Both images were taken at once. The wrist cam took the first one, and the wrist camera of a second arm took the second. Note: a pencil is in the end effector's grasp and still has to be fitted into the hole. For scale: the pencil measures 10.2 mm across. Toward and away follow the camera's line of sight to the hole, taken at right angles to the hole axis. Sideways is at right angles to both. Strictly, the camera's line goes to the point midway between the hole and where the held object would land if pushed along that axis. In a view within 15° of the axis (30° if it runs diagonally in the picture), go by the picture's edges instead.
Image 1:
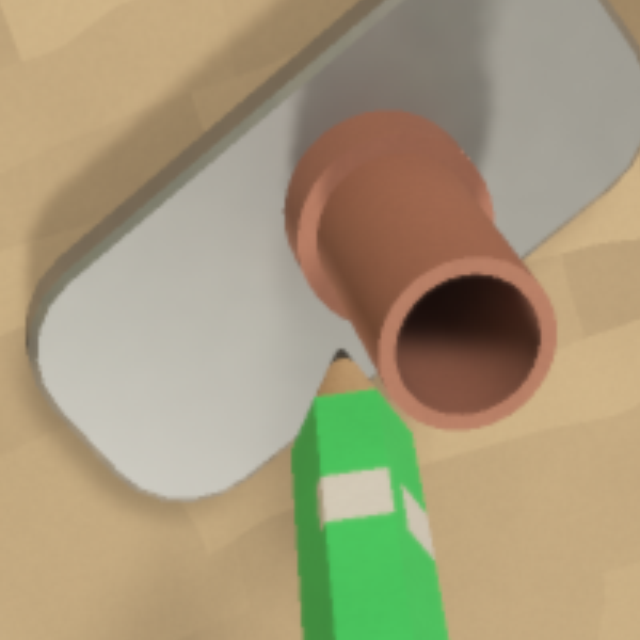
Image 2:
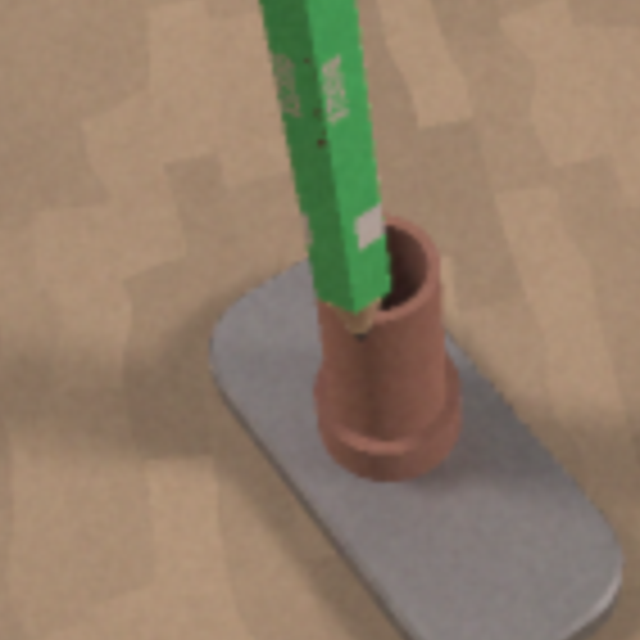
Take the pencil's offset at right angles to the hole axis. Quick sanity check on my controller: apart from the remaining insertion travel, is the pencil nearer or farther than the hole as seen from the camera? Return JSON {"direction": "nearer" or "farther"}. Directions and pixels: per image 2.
{"direction": "nearer"}
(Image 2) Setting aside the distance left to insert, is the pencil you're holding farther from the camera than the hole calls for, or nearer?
Nearer
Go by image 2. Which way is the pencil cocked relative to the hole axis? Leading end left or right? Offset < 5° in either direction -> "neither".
neither
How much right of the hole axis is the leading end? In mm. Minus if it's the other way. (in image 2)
-2.8
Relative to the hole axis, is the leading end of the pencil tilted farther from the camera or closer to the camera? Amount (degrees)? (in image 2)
Farther, 8°
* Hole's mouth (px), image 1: (468, 345)
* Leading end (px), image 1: (341, 354)
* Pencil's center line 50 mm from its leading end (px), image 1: (372, 619)
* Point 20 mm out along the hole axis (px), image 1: (523, 432)
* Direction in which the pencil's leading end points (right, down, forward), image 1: [0.01, -0.54, 0.84]
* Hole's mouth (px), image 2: (376, 267)
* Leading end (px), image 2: (361, 337)
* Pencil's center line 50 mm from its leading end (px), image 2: (333, 155)
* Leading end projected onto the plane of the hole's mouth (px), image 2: (362, 348)
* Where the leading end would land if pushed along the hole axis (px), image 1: (335, 343)
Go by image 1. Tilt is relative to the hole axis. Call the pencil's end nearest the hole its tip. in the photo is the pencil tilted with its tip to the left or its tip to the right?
right
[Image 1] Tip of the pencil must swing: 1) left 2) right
1
